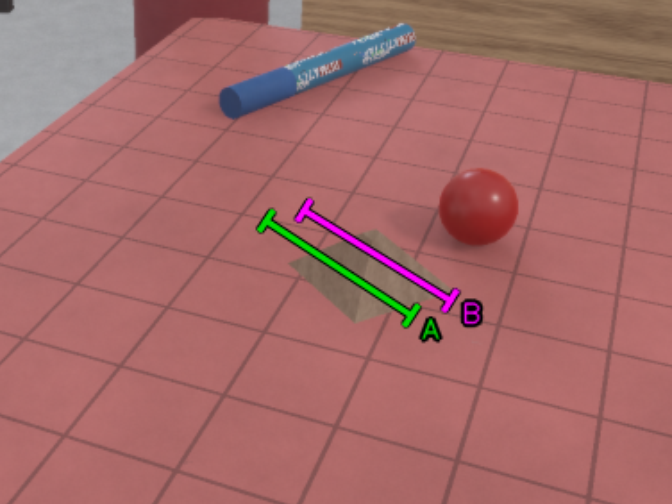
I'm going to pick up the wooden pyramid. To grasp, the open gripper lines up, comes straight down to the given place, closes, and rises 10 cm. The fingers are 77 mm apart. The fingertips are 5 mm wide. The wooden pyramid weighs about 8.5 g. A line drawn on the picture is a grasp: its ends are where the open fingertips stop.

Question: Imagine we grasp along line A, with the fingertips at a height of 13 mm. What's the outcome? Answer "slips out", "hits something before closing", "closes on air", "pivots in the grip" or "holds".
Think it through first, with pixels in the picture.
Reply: Open fingertips: (266, 220) and (411, 315)
Way in: clear.
Between the pads: nothing. They close 6 mm short of it.
Answer: closes on air
